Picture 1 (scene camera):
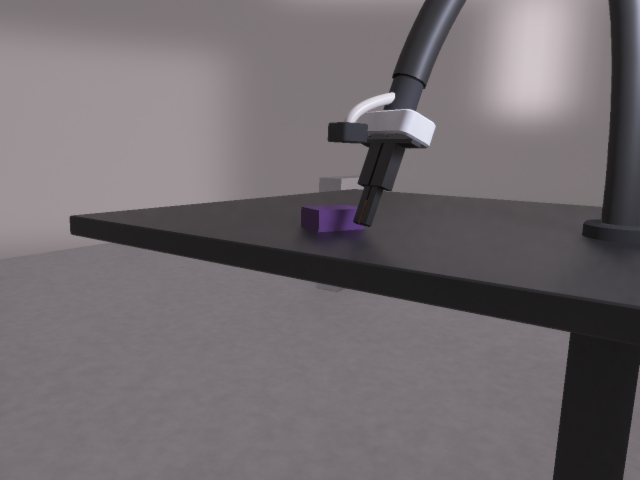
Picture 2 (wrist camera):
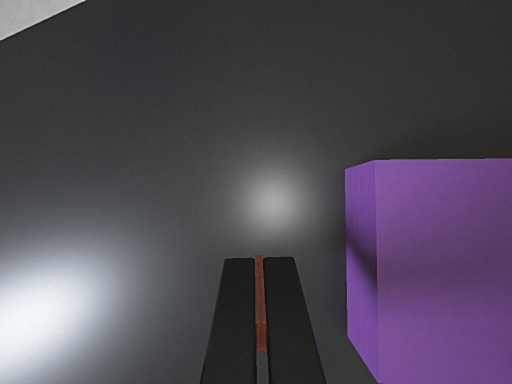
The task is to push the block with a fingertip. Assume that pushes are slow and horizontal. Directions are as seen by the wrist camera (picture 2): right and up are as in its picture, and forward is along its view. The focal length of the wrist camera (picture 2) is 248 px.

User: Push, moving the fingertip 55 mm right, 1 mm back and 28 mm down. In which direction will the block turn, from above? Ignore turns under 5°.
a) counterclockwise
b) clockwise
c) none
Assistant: a

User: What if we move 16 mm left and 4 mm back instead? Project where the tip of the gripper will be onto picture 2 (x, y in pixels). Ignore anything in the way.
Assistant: (216, 269)
